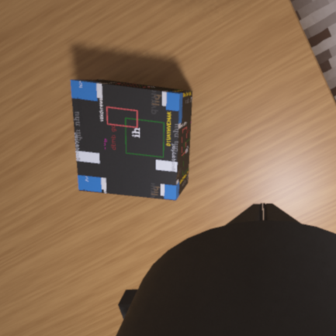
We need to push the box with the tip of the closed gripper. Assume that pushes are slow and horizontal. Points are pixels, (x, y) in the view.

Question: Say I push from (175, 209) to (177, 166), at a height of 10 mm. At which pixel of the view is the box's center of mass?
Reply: (137, 138)

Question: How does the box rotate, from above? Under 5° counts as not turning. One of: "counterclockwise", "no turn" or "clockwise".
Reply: counterclockwise
